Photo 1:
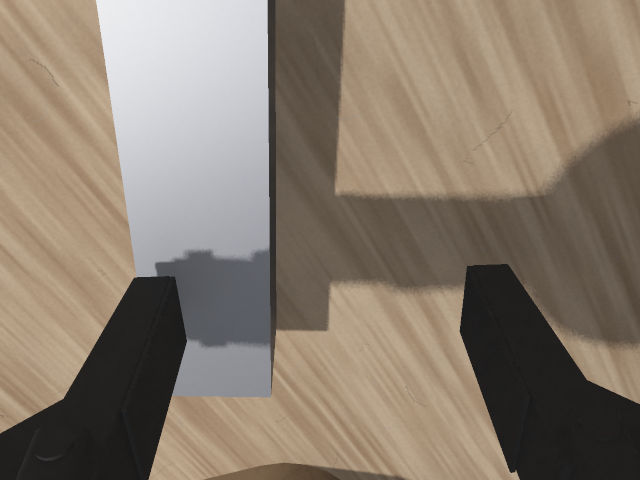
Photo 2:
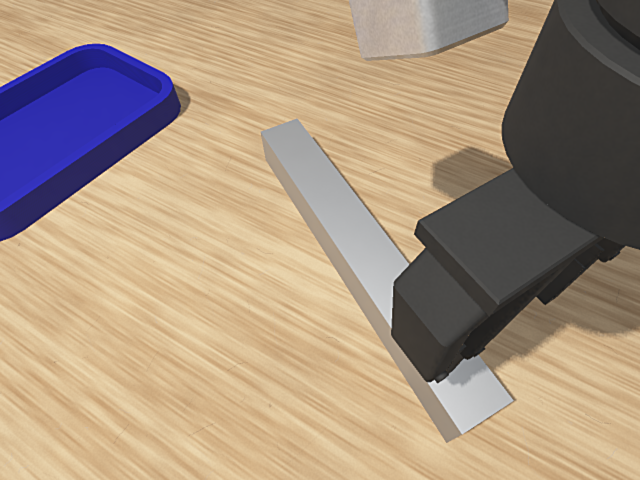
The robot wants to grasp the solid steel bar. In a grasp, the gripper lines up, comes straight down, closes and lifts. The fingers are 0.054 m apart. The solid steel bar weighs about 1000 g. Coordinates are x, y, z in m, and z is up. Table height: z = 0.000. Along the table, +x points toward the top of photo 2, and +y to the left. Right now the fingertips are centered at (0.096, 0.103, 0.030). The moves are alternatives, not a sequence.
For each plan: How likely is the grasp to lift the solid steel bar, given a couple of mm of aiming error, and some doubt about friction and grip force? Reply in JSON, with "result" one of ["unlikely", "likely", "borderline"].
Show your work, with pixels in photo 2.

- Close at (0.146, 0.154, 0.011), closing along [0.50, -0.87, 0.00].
Open fingertips: (318, 272) and (401, 229)
Their height above the table: 0.011 m
Way in: clear.
The fingers overlap it by 0.014 m from their tips.
Width at the pads: 0.026 m
Once gripped, the pads press on it head-on.
Weight: about 1000 g
Center of mass: (357, 249), 0.001 m horizontally from the middle of where it's gripped
The pads can hold that.
Answer: {"result": "likely"}

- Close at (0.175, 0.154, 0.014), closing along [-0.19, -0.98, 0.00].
Open fingertips: (312, 199) and (405, 212)
Their height above the table: 0.014 m
Way in: a finger hits the solid steel bar at (309, 197).
Answer: {"result": "unlikely"}

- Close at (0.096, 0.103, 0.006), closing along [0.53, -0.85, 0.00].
Open fingertips: (428, 371) and (511, 313)
Their height above the table: 0.006 m
Way in: a finger hits the solid steel bar at (448, 375).
Answer: {"result": "unlikely"}
